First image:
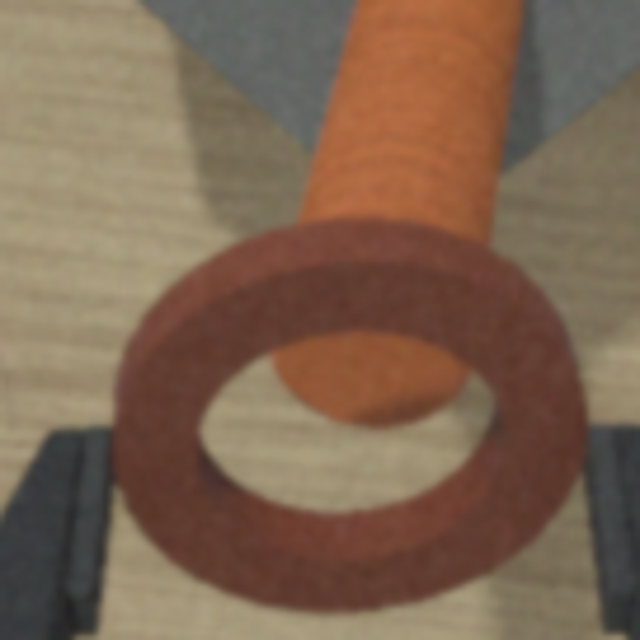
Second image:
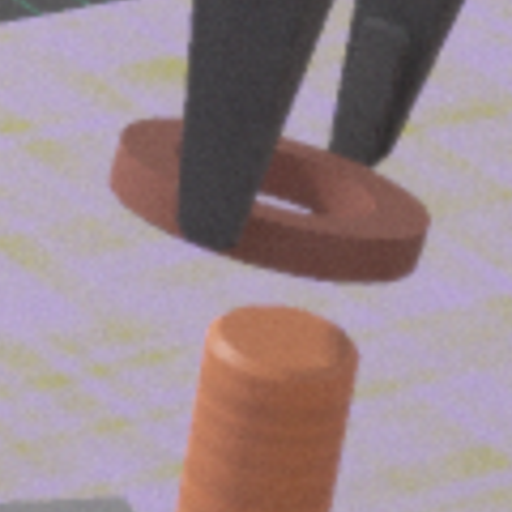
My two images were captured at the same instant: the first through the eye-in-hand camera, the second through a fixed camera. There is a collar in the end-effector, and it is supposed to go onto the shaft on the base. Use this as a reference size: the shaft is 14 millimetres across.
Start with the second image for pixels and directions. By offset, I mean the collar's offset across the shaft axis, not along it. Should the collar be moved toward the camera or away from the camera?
toward the camera
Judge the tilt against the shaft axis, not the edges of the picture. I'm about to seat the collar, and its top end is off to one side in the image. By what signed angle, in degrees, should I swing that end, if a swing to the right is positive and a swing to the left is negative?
-6°
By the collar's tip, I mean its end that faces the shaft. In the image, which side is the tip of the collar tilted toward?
Left
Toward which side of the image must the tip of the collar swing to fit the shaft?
Right
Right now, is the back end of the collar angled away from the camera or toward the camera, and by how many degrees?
Away from the camera, 10 degrees
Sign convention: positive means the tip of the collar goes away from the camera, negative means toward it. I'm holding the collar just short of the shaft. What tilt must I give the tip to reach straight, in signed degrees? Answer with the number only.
10
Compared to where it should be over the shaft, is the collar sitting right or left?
left
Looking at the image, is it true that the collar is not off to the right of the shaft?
Yes
